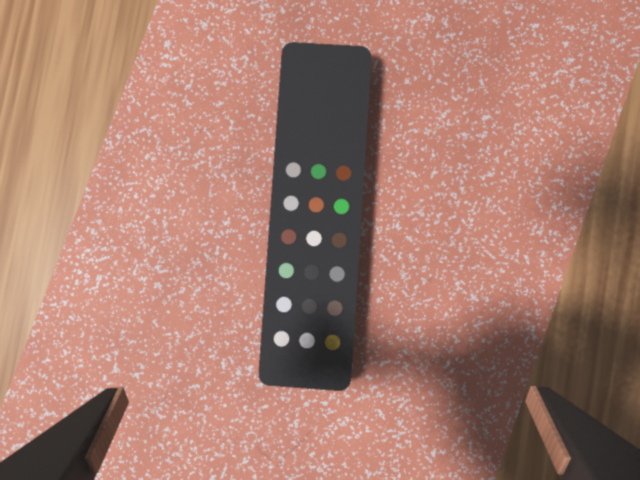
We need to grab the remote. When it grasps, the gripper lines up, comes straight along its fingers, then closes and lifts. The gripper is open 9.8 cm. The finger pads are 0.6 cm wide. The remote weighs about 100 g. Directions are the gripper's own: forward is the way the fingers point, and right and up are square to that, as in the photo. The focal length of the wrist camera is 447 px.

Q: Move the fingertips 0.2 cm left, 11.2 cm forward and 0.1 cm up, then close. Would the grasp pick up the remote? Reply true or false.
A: false

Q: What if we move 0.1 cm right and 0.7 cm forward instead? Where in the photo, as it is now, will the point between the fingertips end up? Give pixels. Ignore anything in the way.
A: [328, 370]

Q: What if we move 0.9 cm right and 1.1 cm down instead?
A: [360, 420]
